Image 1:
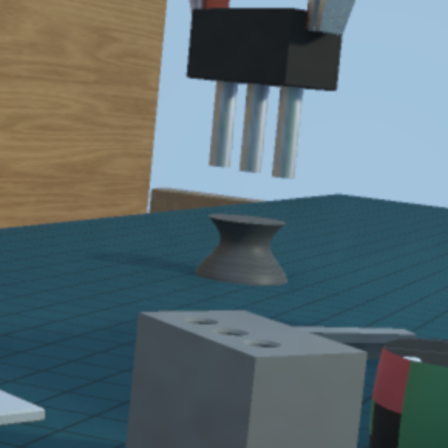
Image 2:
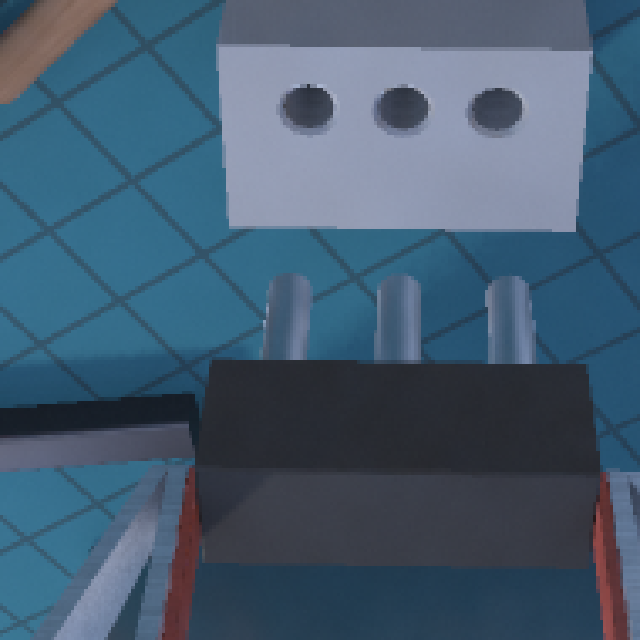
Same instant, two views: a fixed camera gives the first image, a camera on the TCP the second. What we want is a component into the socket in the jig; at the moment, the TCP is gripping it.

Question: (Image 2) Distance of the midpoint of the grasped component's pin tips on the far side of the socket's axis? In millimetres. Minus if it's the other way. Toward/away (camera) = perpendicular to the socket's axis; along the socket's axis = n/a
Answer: 0.9
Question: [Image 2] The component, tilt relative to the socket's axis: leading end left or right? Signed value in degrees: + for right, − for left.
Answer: -0.3
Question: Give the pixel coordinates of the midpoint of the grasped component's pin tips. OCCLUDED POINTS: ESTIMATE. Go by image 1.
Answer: (250, 171)
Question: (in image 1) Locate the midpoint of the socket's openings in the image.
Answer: (230, 331)
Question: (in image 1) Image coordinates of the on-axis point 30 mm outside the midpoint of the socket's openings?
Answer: (244, 192)
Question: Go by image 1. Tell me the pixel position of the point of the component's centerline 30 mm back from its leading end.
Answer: (263, 29)
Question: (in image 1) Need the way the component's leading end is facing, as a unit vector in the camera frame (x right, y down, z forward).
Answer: [-0.10, 0.99, 0.10]
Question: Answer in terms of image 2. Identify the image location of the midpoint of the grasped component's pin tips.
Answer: (399, 290)
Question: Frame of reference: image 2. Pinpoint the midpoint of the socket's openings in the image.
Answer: (403, 111)
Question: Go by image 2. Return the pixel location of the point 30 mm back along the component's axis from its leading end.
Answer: (397, 492)
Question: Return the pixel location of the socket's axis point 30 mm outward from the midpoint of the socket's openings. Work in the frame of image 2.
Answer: (400, 259)
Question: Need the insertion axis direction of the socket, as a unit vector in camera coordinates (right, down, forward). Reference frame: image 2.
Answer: [0.03, -0.60, 0.80]
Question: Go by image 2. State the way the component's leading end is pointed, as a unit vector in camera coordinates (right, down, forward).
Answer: [0.02, -0.60, 0.80]
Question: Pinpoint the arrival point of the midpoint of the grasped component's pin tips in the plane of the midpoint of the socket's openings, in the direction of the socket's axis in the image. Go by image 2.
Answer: (403, 116)
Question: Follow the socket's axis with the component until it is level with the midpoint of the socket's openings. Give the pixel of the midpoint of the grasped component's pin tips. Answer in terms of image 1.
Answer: (234, 331)
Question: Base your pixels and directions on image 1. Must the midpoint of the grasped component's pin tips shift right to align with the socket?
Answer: no
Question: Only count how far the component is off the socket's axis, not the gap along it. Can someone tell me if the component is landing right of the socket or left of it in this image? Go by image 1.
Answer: It's landing right of it.
